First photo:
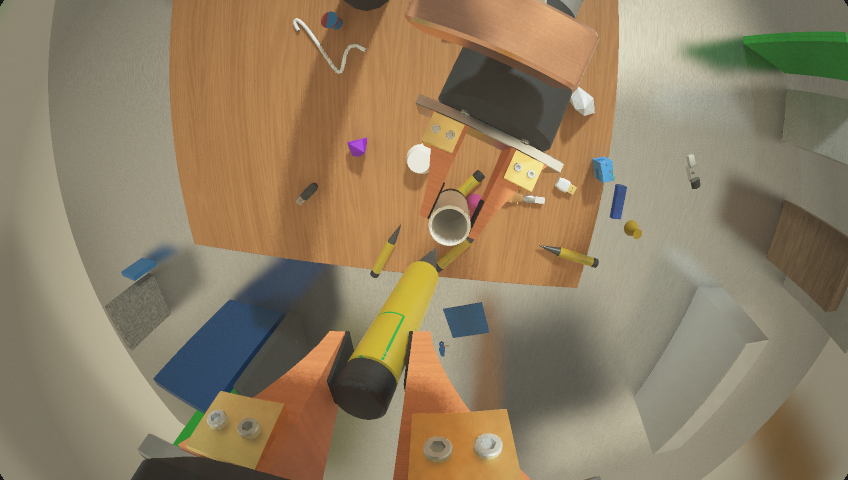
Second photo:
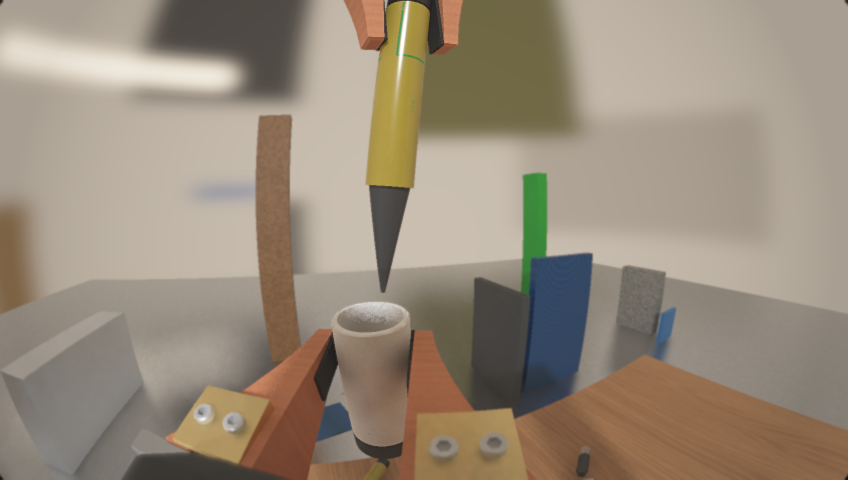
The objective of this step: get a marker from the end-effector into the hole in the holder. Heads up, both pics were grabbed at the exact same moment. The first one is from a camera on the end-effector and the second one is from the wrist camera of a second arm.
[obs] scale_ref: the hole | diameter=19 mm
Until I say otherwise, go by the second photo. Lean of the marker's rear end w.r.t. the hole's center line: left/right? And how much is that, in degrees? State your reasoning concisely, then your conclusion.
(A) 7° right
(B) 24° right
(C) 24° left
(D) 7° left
Leading end at [382, 292]
50 mm back along its center line: [394, 133]
If it were straight, that would be at [375, 132]
The difference has a component of 19.4 px right
At about 3.29 px/mm, that's 19.4 / 3.29 = 5.9 mm
Its rear end leans asin(5.9 / 50) = 7° that way, so its leading end points left
=> A
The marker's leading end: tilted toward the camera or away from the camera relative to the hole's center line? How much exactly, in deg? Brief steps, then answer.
If it were straight, the marker would be seen about 69° from end-on
It's seen about 71° from end-on
Its rear end leans 71 - 69 = 2° away from the camera, so its leading end points toward the camera
=> Toward, 2°
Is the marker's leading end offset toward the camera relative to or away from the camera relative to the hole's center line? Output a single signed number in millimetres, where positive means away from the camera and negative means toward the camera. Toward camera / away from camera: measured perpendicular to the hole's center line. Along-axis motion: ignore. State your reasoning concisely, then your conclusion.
The second photo: leading end at [382, 292], hole at [370, 316]
The first photo: leading end at [435, 248], hole at [449, 226]
Let g be the gap along the axis, d the offset away from the second photo's camera, and s the offset to the right in the second photo
s ≈ 4.5 mm
In the second photo it looks 7.5 mm out along the axis: 0.9 g + 0.43 d - 0.01 s = 7.5
In the first photo it looks 12.4 mm out along the axis: 0.3 g + 0.94 d - 0.17 s = 12.4
Solving: g = 2.0 mm, d = 13.4 mm
=> 13.4
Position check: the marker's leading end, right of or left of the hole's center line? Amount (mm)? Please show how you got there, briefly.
Leading end at [382, 292], hole at [370, 316]
Gap along the axis ≈ 2.0 mm
Pushed straight in, it lands at [383, 297]
Its miss has a component of 14.7 px right
Scale that way ≈ 3.29 px/mm
Offset = 14.7 / 3.29 = 4.5 mm
=> Right, 4.5 mm
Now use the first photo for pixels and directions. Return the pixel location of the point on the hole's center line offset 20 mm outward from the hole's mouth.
[448, 239]
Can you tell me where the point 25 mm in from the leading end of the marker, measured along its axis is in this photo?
[425, 268]
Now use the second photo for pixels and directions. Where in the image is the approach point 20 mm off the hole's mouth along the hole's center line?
[364, 247]
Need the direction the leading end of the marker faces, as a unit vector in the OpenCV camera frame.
[-0.08, 0.99, 0.15]
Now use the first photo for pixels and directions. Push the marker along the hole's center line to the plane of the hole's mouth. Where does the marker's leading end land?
[435, 247]
